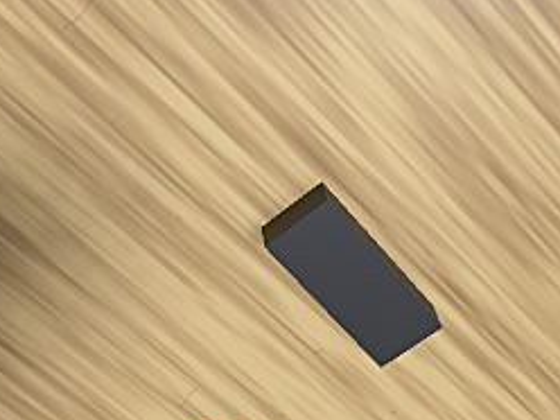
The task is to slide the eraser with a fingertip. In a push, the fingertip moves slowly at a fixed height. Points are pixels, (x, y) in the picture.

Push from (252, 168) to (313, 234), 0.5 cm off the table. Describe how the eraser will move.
It slides along with almost no turn.
